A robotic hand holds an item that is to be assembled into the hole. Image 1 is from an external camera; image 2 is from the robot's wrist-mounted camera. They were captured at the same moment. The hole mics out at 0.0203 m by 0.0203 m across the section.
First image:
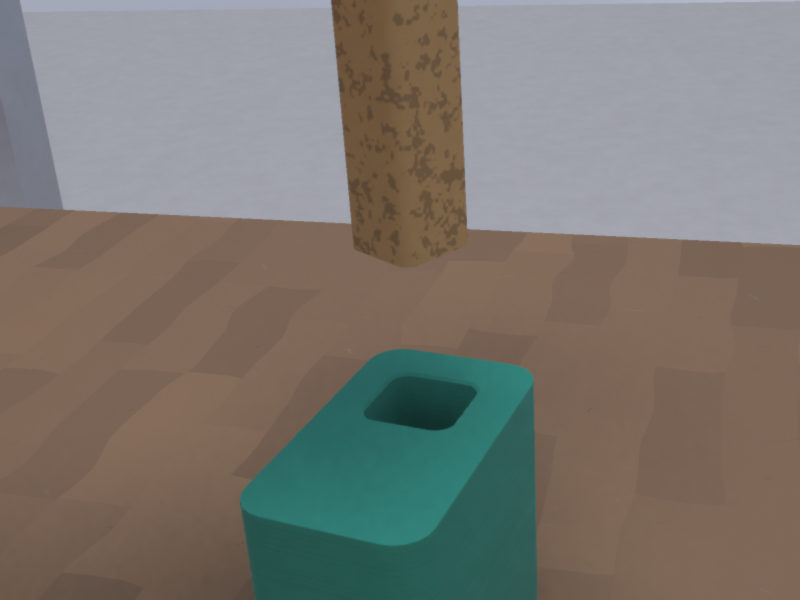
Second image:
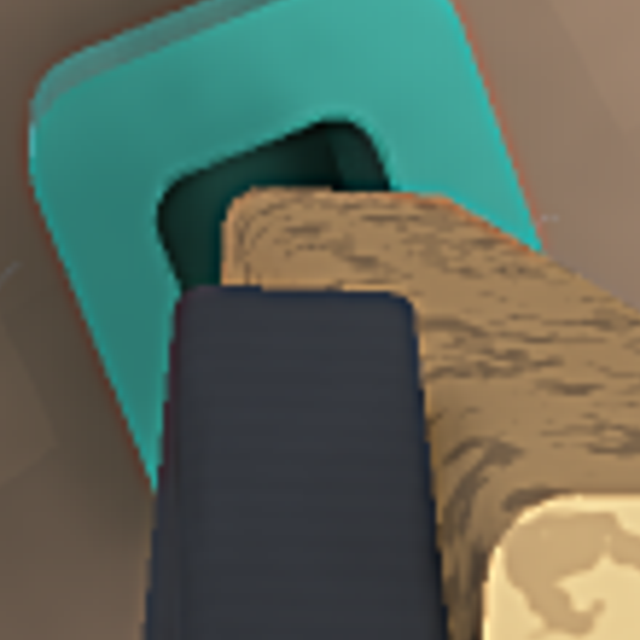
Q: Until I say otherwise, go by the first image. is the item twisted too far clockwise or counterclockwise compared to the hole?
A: clockwise
